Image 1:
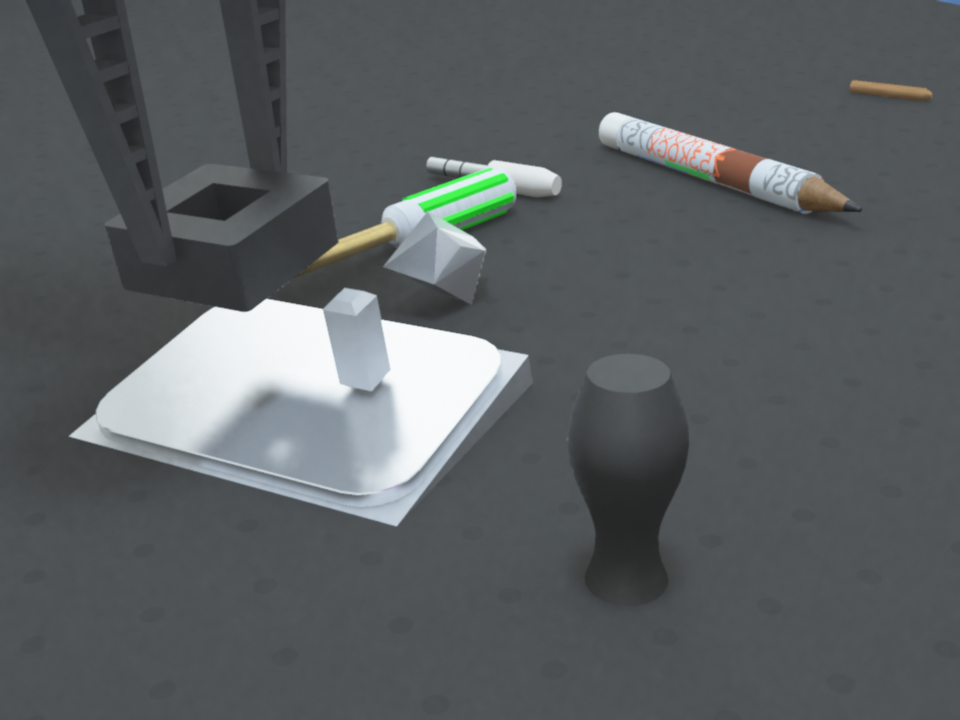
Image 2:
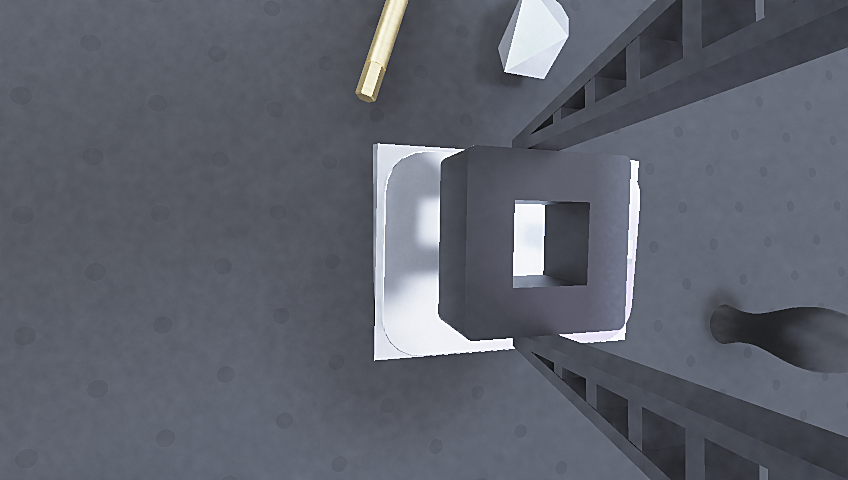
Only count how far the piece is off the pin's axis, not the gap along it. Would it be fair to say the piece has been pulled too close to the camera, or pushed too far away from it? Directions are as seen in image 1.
pushed

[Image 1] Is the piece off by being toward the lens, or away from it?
Away from the lens, 25.3 mm.

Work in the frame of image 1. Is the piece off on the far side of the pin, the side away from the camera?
Yes

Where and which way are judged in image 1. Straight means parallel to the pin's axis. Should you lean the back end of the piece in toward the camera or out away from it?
toward

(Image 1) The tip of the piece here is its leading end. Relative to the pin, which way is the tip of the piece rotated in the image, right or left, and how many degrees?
Left, 2 degrees

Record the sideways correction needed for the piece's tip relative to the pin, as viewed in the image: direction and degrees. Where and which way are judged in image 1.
Right, 2°

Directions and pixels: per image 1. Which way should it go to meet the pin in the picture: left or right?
Right

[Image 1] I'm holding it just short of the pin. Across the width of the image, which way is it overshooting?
To the left.
